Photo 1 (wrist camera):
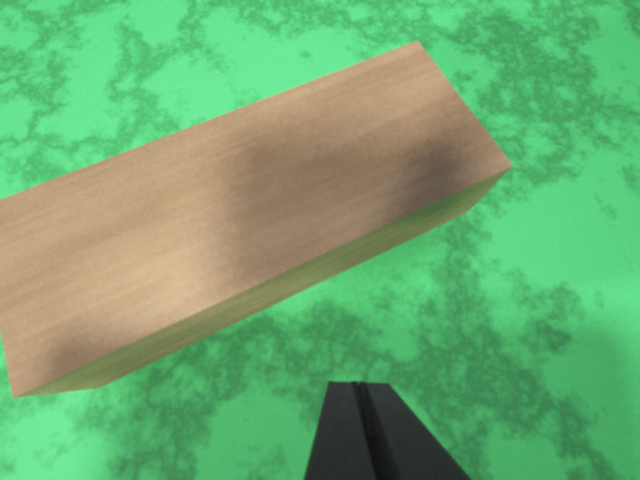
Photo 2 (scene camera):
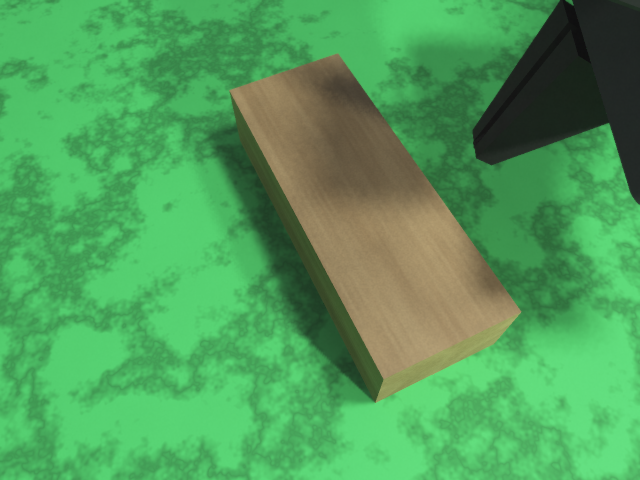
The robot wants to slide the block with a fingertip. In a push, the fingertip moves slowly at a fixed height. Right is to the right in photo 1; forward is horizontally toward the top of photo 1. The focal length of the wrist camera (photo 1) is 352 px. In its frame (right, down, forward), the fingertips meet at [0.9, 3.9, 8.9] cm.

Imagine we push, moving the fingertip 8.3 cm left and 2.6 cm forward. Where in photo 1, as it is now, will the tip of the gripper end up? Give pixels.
[56, 291]

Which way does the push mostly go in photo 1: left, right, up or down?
left

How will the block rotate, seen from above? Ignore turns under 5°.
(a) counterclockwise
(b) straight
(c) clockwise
c
